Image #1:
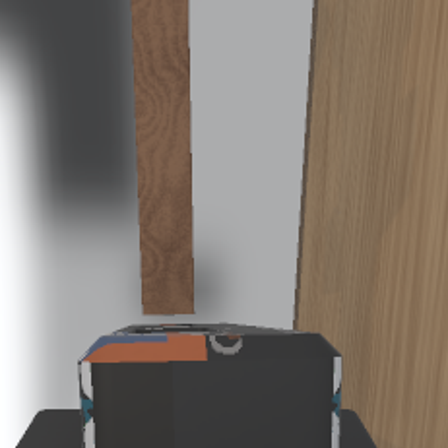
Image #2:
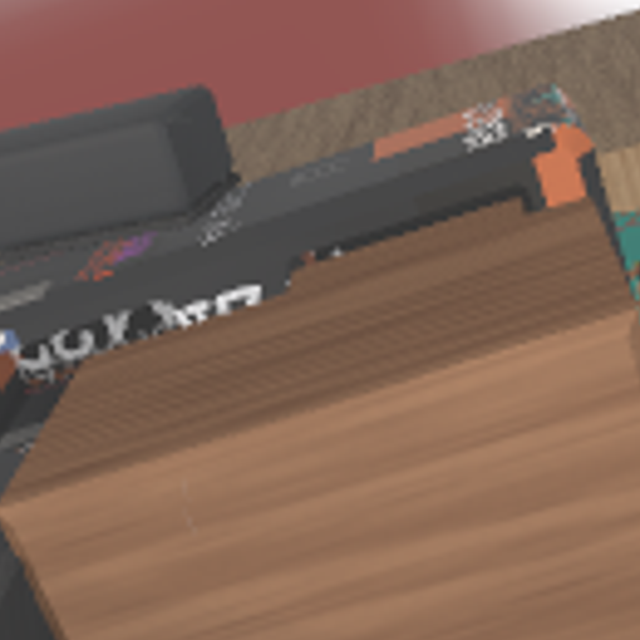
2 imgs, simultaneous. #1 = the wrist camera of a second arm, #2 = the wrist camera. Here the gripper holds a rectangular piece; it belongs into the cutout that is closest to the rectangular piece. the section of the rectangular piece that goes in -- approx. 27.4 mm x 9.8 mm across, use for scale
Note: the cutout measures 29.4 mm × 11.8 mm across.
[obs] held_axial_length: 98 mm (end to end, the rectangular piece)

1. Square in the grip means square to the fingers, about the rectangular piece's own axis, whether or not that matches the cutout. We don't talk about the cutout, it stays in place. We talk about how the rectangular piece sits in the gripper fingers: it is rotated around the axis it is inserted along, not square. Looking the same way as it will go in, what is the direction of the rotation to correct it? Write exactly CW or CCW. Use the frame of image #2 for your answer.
CW
